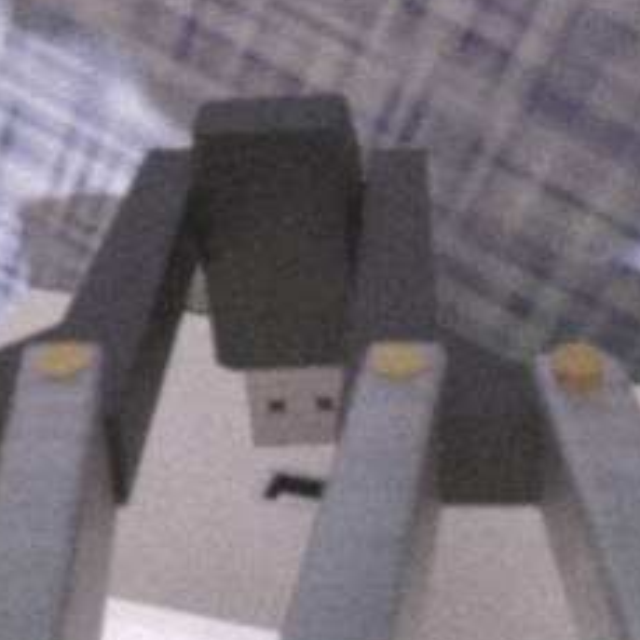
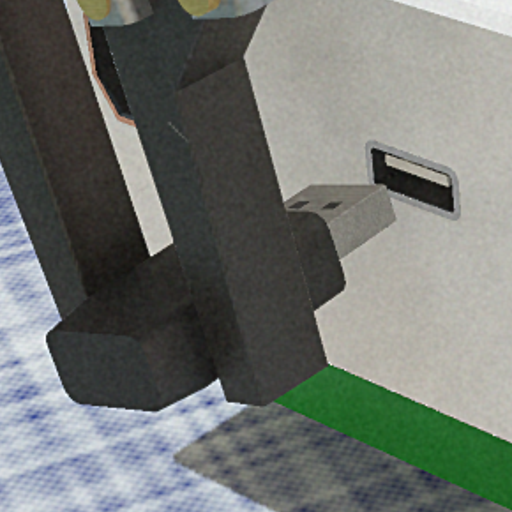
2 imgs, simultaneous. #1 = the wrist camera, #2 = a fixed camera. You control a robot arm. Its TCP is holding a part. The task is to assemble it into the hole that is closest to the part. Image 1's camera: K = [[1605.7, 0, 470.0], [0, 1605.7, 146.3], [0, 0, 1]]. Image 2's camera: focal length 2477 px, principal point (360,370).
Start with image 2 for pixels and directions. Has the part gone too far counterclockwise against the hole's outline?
Yes
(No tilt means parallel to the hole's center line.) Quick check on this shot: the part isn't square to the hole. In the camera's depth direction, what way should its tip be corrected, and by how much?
Toward the camera, 2°
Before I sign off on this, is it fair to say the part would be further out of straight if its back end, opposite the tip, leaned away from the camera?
No
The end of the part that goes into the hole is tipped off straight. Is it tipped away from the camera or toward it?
away
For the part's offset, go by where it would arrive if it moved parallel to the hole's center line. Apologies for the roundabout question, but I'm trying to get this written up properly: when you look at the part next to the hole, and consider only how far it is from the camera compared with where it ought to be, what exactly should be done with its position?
Move it farther from the camera
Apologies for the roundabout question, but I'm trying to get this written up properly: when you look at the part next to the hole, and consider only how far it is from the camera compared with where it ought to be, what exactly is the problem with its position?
It's too close to the camera
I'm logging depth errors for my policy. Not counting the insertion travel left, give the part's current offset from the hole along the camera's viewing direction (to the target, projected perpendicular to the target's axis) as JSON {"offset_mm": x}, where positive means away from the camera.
{"offset_mm": -1.2}
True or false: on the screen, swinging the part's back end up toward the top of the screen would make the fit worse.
False
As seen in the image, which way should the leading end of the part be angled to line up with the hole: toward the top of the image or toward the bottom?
bottom
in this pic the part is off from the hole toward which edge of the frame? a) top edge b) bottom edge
a
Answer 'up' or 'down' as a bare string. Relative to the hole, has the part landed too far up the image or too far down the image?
up
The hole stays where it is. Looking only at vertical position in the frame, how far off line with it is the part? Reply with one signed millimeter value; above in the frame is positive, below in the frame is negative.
+1.3 mm
